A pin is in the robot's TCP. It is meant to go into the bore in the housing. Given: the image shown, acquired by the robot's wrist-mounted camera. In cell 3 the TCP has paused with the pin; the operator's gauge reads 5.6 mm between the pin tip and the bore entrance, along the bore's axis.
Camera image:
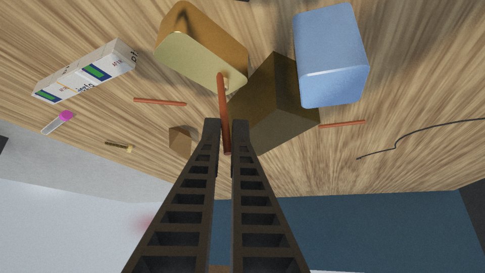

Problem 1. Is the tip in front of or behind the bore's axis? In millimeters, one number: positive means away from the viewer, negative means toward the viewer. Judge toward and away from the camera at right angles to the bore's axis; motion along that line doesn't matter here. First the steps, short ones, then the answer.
Tip at [219, 73], bore at [223, 89]
Gap along the axis ≈ 5.6 mm
Pushed straight in, it lands at [219, 67]
Its miss has a component of 21.4 px toward the viewer
Scale that way ≈ 0.86 px/mm
Offset = 21.4 / 0.86 = 24.9 mm
So: -24.9
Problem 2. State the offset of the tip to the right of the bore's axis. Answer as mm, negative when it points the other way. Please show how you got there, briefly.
Tip at [219, 73], bore at [223, 89]
Gap along the axis ≈ 5.6 mm
Pushed straight in, it lands at [219, 67]
Its miss has a component of 4.8 px to the left
Scale that way ≈ 1.35 px/mm
Offset = 4.8 / 1.35 = 3.6 mm
So: -3.6
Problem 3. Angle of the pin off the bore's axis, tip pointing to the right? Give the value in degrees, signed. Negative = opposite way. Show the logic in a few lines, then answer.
Tip at [219, 73]
50 mm back along its center line: [226, 139]
If it were straight, that would be at [214, 140]
The difference has a component of 12.0 px to the right
At about 1.72 px/mm, that's 12.0 / 1.72 = 7.0 mm
Its back end leans asin(7.0 / 50) = 8° that way, so its tip points to the left
So: -8
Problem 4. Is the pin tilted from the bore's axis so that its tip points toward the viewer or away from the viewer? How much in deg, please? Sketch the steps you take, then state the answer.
Tip at [219, 73]
50 mm back along its center line: [226, 139]
If it were straight, that would be at [214, 140]
The difference has a component of 1.4 px toward the viewer
At about 0.68 px/mm, that's 1.4 / 0.68 = 2.1 mm
Its back end leans asin(2.1 / 50) = 2° that way, so its tip points away from the viewer
So: Away, 2 degrees
